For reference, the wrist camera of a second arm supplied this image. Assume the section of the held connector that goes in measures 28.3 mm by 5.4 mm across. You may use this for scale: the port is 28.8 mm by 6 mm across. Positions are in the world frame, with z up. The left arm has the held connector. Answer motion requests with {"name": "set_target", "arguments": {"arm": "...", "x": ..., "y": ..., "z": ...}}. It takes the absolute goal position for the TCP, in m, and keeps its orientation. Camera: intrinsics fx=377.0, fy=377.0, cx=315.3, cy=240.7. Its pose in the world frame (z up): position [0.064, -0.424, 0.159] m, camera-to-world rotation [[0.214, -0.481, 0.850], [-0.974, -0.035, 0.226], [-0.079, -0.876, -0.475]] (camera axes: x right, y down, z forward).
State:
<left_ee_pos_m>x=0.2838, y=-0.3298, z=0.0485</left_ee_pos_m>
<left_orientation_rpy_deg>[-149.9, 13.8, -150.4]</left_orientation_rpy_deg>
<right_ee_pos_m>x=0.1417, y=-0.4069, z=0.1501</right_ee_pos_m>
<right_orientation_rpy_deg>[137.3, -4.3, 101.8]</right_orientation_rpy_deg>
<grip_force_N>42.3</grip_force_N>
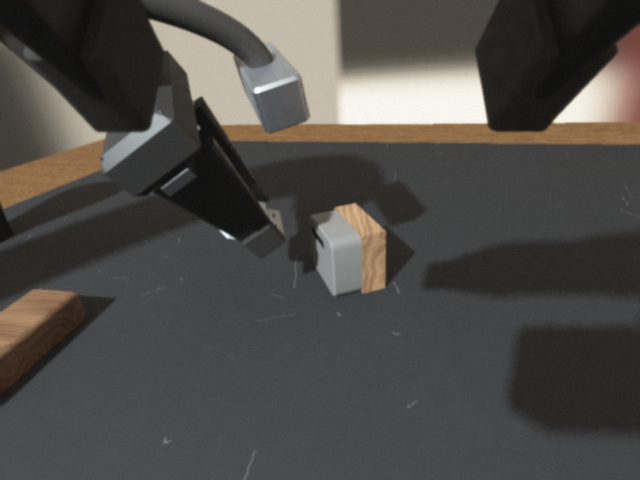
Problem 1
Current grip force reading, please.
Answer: 42.3 N
